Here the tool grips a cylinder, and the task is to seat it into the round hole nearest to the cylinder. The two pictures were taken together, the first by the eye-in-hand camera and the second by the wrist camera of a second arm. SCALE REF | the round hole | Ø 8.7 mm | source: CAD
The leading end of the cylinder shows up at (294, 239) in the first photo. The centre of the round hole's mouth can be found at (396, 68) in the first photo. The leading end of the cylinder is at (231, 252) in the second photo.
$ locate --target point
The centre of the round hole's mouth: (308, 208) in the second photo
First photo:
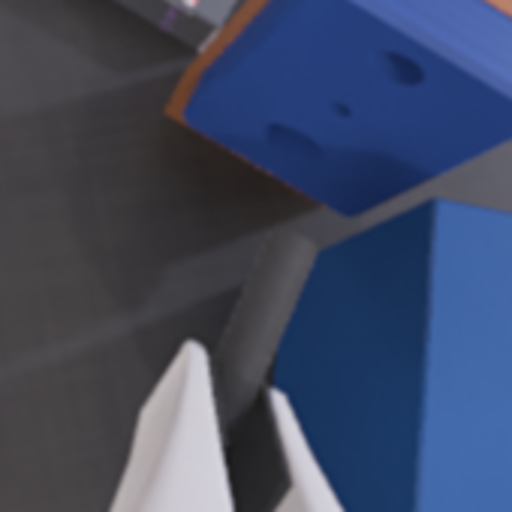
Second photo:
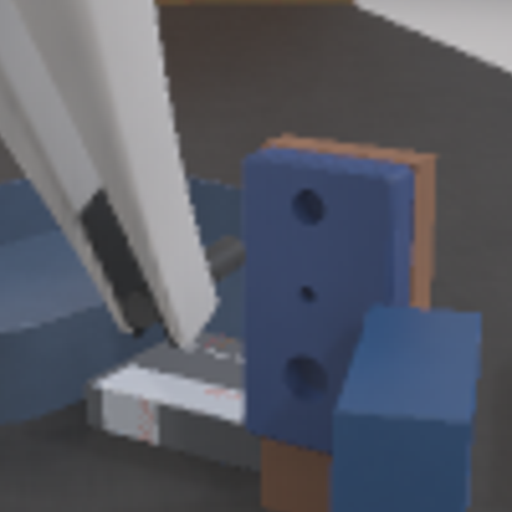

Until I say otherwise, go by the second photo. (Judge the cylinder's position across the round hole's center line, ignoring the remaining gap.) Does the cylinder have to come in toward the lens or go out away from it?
in
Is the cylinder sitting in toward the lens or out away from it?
out
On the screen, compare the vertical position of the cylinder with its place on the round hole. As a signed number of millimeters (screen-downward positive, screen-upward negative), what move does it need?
-2 mm
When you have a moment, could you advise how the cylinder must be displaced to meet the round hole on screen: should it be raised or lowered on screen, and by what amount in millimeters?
Raised, 2 mm
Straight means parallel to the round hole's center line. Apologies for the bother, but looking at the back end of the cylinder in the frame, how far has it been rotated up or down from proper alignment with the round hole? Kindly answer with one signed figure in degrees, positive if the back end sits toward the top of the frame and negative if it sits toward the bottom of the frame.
-4.6°
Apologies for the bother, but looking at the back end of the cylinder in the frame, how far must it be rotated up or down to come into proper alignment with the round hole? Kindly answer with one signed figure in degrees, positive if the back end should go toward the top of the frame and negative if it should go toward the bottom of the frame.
+4.6°
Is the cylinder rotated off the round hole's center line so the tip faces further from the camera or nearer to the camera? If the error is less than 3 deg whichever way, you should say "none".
none
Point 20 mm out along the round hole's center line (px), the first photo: (343, 181)
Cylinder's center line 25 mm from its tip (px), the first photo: (223, 402)
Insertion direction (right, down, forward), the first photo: [0.44, -0.83, 0.34]
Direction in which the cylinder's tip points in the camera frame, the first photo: [0.42, -0.86, 0.28]
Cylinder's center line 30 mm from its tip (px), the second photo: (155, 301)
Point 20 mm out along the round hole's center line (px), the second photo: (263, 227)
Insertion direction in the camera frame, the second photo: [0.55, -0.34, 0.76]
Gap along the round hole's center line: 30 mm
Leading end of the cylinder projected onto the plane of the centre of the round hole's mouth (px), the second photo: (300, 221)
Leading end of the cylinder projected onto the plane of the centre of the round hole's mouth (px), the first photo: (375, 68)
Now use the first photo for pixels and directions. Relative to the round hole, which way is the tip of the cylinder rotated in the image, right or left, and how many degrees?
Left, 1.7 degrees
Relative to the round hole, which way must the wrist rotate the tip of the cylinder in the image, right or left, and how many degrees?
Right, 1.7 degrees
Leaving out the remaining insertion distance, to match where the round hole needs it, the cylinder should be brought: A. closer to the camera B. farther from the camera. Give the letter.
A
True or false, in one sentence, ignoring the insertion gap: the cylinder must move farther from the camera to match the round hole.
False, it must not move farther from the camera.
